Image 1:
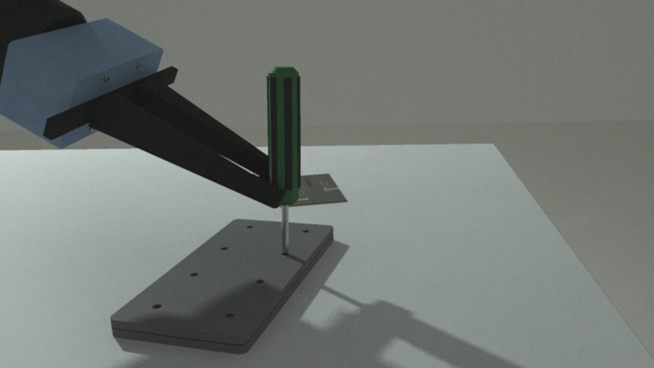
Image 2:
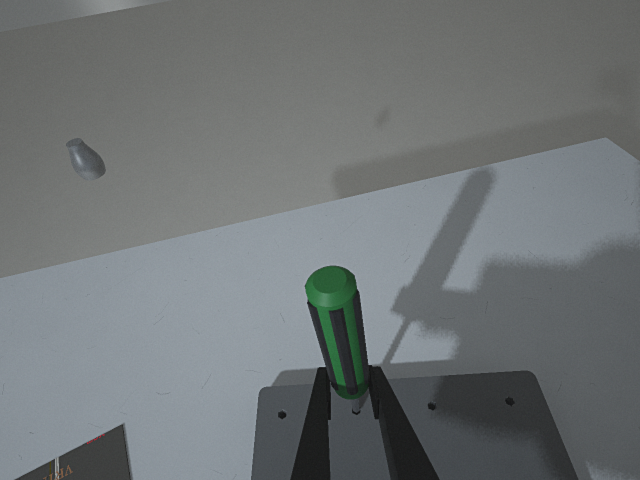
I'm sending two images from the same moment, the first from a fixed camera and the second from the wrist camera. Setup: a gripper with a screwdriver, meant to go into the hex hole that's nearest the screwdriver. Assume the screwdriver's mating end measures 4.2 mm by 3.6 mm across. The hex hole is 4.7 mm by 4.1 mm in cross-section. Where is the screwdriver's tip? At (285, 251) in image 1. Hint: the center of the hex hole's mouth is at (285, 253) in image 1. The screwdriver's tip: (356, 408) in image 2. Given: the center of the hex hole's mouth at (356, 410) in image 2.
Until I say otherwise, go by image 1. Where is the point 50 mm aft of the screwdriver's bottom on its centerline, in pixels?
(284, 171)

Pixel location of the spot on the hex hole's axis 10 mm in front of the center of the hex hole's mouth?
(284, 238)

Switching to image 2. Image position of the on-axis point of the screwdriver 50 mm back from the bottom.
(347, 364)

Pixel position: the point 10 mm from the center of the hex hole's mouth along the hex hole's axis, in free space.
(355, 403)

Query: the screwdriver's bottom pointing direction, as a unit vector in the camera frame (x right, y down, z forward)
[0.15, 0.69, 0.71]

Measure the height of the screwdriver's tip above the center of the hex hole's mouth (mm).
1.4 mm

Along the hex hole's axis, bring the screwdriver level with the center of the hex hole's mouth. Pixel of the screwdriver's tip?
(356, 409)

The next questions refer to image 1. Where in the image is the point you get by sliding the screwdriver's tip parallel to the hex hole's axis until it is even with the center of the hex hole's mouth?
(285, 253)

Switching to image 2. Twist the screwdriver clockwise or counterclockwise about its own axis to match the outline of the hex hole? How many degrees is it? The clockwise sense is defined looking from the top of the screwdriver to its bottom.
Can't tell exactly from this view: probably between 26° clockwise and 4° counterclockwise. A closer look or another angle would help.

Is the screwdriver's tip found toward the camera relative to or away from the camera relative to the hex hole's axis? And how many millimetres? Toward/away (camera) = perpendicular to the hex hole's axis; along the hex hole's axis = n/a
Away, 0.1 mm

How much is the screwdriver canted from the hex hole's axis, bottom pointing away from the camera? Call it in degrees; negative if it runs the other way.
-2
